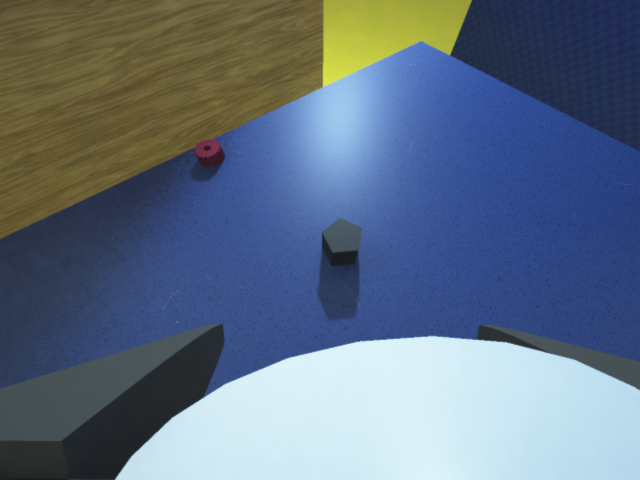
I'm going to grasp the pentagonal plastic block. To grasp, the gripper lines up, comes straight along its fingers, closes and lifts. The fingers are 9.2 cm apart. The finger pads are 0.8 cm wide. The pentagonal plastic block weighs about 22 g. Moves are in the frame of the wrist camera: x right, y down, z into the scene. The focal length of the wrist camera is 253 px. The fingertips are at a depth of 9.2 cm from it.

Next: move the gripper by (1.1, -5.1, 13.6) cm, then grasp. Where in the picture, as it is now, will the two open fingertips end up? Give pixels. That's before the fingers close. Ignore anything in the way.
(293, 221) and (395, 221)

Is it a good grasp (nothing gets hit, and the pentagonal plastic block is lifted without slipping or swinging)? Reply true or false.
false
